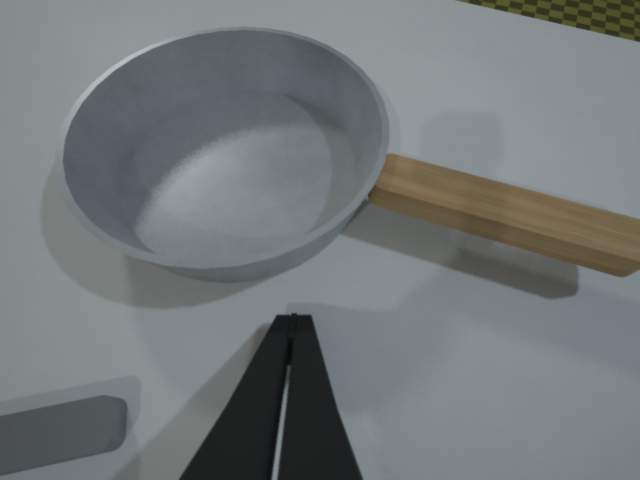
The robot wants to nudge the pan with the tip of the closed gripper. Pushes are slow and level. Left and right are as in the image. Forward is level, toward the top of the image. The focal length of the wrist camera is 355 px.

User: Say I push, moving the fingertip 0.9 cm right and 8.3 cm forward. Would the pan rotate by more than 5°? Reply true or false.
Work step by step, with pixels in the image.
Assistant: The push goes from [294, 325] to [315, 177].
In the image, it goes mostly up.
The center of mass is at [252, 161]. Projected to the push's height, it's at [254, 169].
The push's line passes right of the center of mass.
Pushing up, right of the center of mass, turns it counterclockwise.
Answer: true

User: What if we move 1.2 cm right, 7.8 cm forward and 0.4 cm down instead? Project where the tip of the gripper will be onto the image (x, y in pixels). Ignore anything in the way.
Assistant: [320, 189]

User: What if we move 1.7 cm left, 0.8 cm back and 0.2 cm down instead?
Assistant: [255, 344]
